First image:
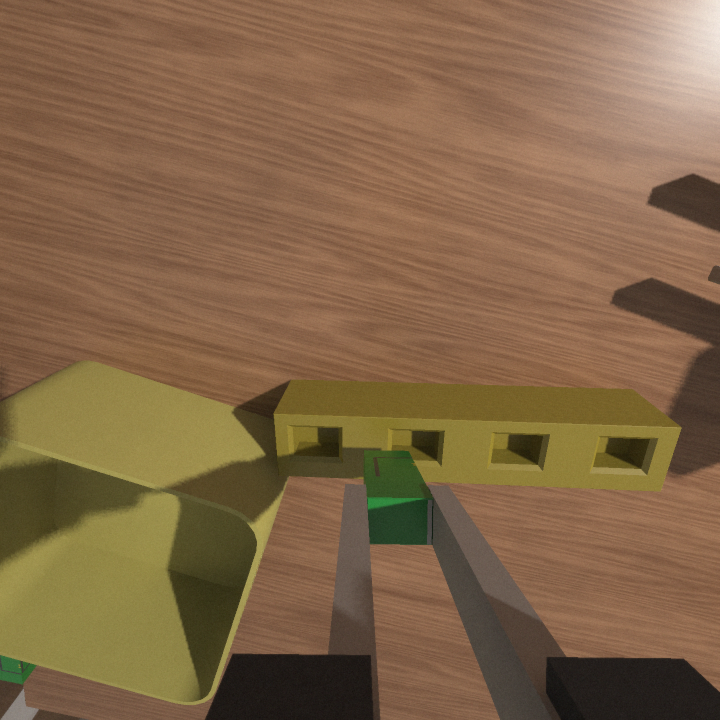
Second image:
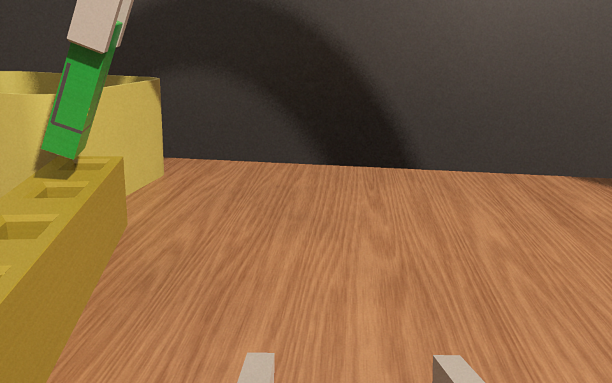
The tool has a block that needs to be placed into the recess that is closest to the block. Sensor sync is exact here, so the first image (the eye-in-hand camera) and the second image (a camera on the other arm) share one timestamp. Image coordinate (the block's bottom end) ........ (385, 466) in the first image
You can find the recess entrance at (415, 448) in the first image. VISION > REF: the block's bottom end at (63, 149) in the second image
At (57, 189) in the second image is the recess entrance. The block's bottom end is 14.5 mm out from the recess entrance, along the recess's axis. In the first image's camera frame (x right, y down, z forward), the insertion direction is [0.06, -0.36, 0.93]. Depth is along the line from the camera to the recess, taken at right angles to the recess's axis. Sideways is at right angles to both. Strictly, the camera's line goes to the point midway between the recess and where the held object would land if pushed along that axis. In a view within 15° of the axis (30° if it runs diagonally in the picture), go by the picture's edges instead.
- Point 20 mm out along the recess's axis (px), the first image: (418, 475)
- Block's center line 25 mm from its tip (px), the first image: (390, 484)
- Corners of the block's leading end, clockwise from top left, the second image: (40, 149), (54, 138), (84, 148), (73, 160)
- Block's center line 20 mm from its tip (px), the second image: (76, 106)
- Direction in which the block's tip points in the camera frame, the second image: [-0.38, 0.89, 0.26]
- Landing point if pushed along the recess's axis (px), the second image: (66, 181)
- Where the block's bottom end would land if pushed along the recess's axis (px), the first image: (385, 447)

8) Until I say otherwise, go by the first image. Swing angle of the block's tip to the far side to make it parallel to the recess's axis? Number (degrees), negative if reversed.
-20.3

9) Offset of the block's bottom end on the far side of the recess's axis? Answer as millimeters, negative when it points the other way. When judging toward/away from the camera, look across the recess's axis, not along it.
-1.1

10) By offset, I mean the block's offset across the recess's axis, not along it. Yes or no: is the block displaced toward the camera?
Yes

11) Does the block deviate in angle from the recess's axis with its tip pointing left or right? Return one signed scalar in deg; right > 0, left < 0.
-5.1

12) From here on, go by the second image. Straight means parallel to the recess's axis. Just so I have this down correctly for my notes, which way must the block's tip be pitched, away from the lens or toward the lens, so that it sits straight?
Toward

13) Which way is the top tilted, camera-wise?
Toward the camera.
